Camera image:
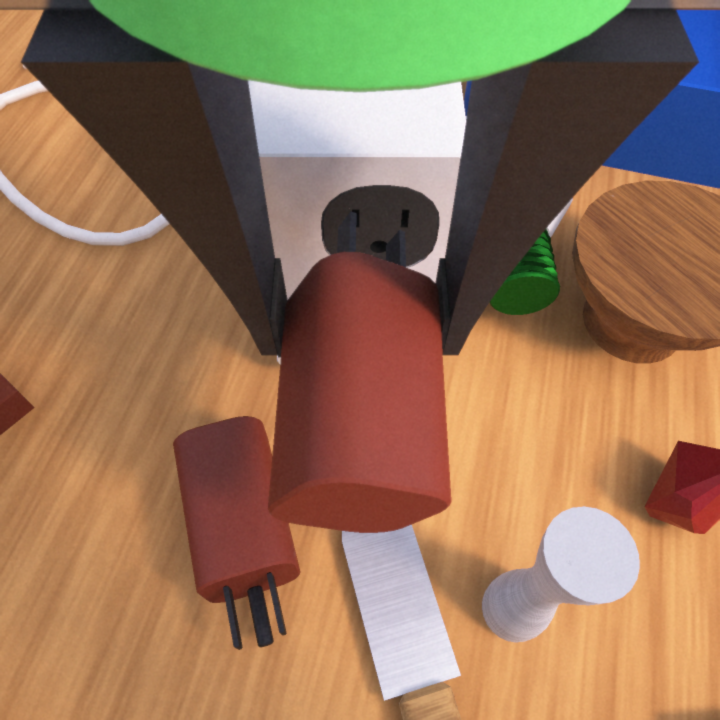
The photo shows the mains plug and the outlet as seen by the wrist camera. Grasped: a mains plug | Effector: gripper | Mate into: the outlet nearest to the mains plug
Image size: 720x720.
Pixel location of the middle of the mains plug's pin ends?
[361, 241]

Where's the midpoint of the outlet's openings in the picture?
[379, 232]

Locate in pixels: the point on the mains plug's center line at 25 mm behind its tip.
[359, 330]

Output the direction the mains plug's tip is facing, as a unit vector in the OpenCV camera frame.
[0.01, -0.87, 0.49]

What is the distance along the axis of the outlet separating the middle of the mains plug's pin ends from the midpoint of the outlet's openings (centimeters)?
1.35

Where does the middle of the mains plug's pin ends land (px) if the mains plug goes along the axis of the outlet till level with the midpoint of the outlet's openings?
[361, 199]

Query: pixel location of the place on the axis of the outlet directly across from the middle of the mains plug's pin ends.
[380, 272]

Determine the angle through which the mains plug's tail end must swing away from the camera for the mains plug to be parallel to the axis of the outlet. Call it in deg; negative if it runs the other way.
-1

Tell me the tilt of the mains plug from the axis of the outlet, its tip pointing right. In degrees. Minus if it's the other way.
+1

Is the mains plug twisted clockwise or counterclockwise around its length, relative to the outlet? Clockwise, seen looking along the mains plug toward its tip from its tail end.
Clockwise

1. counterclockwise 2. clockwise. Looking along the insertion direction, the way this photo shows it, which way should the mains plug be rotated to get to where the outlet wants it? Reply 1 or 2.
1

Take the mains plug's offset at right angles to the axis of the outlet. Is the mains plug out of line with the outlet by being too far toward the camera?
Yes

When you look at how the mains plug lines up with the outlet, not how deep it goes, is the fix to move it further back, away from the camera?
Yes
